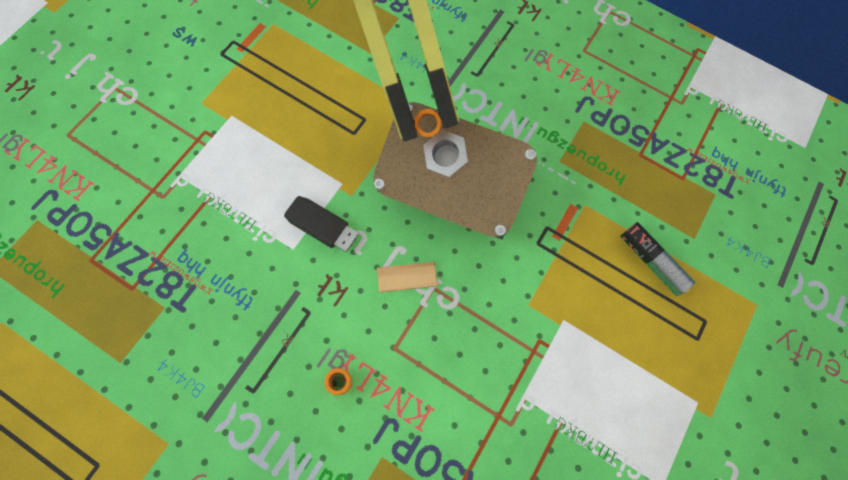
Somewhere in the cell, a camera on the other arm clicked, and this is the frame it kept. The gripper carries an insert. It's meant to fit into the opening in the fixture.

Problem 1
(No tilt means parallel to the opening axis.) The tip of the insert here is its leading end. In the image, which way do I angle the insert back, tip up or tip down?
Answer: Tip down
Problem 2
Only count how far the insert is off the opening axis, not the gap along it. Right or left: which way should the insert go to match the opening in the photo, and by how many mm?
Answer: Right, 8.5 mm
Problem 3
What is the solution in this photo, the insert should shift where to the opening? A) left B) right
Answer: B
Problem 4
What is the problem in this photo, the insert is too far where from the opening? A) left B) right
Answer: A
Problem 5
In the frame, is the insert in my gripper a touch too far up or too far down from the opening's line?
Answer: up
